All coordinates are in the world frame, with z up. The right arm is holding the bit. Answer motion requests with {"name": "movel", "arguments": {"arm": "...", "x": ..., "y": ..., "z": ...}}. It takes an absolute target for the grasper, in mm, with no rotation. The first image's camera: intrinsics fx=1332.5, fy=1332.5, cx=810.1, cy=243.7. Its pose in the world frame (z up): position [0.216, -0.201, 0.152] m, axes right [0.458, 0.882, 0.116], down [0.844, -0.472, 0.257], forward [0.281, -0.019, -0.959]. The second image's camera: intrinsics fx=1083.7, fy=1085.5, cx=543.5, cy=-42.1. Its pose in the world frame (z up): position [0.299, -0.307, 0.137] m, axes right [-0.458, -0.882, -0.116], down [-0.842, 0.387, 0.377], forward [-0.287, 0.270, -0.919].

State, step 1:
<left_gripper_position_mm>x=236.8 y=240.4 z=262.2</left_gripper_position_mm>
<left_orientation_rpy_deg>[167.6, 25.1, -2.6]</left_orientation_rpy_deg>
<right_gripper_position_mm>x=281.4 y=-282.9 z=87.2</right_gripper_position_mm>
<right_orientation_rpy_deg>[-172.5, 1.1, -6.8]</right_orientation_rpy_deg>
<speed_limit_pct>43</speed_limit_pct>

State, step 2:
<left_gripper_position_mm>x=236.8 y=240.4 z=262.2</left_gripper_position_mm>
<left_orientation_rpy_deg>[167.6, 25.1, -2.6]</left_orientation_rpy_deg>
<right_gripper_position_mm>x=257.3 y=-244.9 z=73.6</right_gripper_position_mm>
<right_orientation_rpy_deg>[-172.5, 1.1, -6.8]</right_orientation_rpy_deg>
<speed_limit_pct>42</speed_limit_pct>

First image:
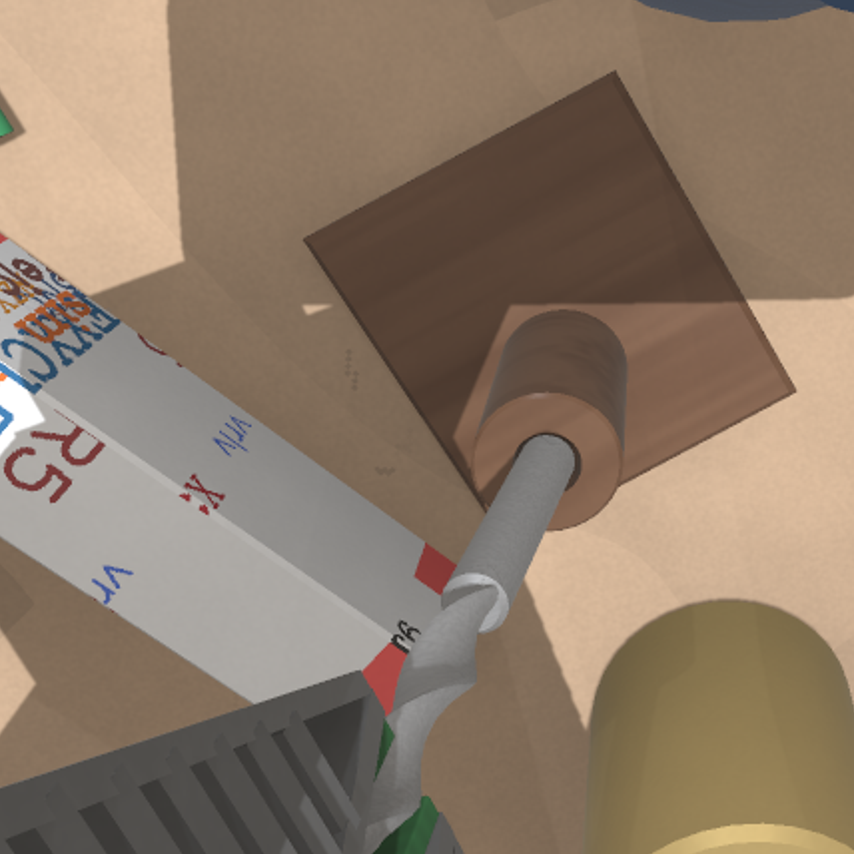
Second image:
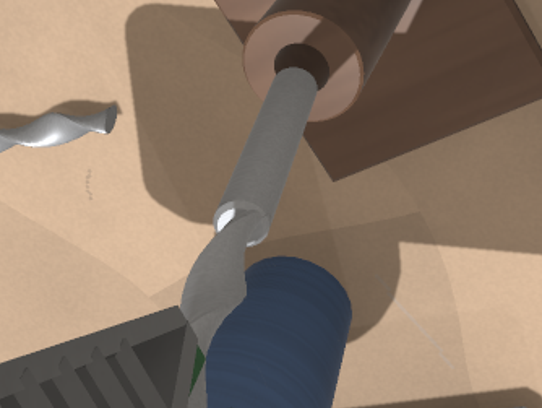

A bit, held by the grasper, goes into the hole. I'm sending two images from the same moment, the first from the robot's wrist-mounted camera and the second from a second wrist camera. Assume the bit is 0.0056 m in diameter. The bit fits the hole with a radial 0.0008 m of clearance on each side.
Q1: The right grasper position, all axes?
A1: x=257.3 y=-244.9 z=73.6

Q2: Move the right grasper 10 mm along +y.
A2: {"name": "movel", "arguments": {"arm": "right", "x": 257.3, "y": -234.9, "z": 73.6}}
